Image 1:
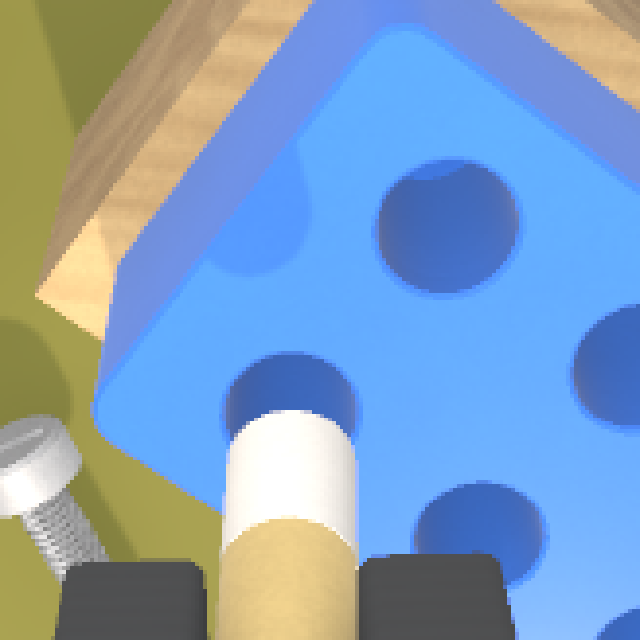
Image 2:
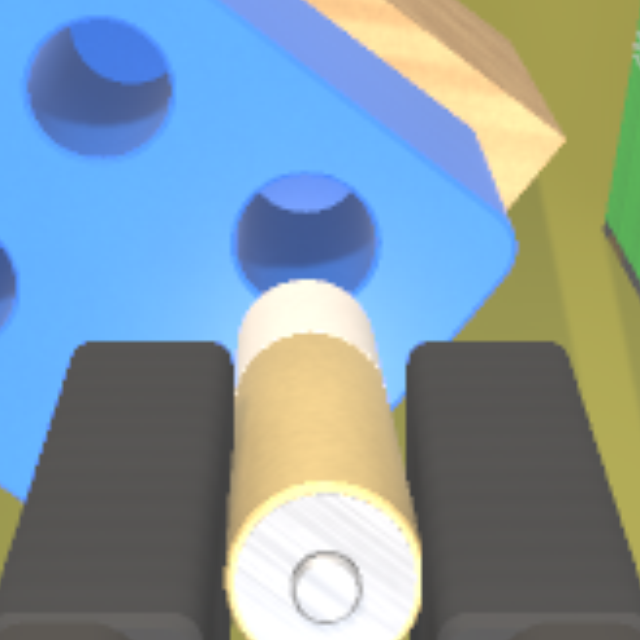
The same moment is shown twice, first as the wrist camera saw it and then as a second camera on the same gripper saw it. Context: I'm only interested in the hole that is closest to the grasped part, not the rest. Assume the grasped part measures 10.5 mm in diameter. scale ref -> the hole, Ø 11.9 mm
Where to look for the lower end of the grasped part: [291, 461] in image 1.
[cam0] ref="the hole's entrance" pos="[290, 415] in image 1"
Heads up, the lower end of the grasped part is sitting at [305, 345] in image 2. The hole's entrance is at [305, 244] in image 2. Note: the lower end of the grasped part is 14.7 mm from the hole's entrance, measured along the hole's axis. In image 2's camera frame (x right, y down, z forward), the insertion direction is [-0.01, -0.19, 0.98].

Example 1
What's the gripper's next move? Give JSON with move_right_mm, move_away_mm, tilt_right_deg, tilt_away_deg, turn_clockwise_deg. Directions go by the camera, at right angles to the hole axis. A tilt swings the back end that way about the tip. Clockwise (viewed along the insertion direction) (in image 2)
{"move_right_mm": 0.1, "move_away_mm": -3.3, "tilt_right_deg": -1, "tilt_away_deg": 6, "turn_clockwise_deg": 0}
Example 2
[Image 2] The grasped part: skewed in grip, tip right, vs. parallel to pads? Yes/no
No
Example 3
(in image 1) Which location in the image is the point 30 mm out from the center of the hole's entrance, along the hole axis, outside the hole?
[292, 595]
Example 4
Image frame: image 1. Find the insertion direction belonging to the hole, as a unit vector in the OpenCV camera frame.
[0.06, -0.54, 0.84]
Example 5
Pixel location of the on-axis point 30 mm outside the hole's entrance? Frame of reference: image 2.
[307, 384]
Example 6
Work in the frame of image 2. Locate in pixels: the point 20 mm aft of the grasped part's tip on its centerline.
[313, 430]
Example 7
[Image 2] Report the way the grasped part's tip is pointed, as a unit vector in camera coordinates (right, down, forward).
[-0.03, -0.10, 0.99]
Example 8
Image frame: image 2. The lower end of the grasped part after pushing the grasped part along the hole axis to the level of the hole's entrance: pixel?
[305, 280]
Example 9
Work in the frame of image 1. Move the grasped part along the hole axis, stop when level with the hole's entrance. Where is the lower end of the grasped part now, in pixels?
[290, 382]
